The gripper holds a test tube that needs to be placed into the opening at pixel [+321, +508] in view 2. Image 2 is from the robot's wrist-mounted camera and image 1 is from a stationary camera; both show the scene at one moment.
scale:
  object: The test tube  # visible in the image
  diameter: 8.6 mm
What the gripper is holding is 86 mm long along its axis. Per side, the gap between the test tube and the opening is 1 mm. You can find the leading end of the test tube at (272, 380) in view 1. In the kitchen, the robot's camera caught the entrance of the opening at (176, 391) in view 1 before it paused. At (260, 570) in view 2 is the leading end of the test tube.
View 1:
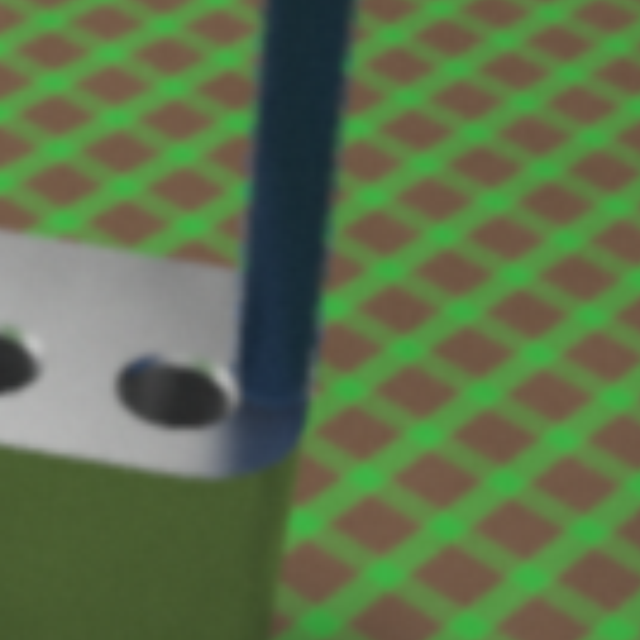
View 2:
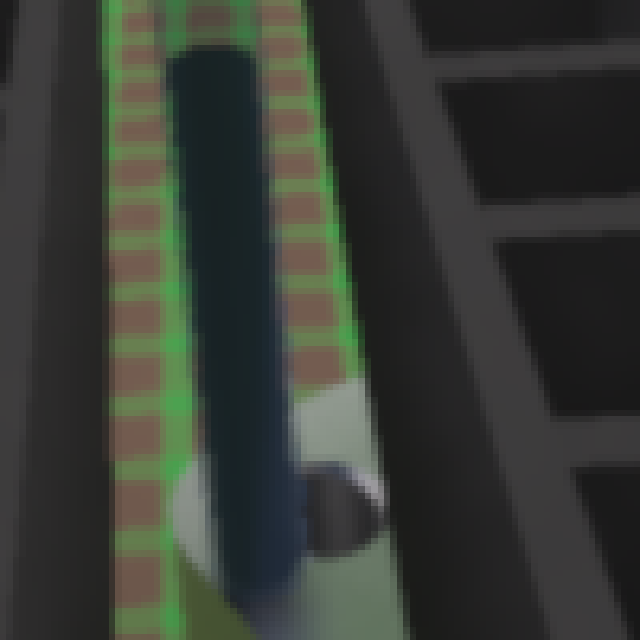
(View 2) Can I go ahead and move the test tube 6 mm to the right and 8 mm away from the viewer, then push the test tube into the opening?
Not yet. Swing the test tube's top 7° toward the viewer, pivoting on its tip. Then make that move, and guide it straight in.
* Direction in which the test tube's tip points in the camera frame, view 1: [-0.01, 0.67, 0.74]
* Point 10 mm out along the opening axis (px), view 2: (316, 420)
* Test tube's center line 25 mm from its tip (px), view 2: (235, 316)
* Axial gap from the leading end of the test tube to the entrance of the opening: 1 mm
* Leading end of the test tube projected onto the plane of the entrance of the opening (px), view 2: (260, 575)
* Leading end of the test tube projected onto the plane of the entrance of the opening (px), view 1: (271, 385)
